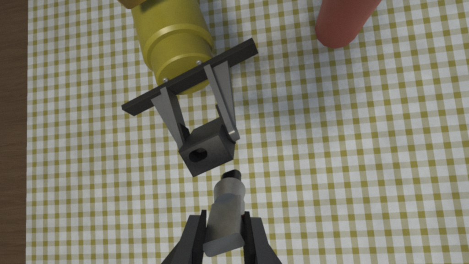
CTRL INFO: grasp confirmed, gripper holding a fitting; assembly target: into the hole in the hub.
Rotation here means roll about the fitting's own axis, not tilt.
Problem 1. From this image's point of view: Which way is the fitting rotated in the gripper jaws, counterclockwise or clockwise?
counterclockwise
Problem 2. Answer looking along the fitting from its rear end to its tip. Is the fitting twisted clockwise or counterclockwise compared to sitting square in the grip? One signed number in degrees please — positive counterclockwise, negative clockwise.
26
